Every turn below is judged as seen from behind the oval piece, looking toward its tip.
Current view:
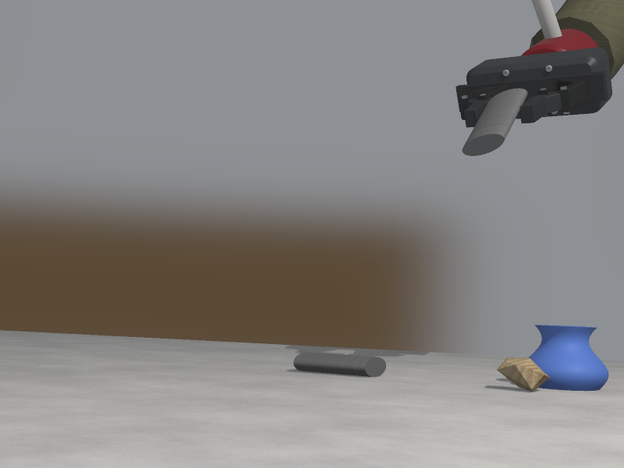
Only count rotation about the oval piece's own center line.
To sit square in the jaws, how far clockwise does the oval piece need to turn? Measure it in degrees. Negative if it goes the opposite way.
-18

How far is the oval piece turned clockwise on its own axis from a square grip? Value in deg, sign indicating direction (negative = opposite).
18
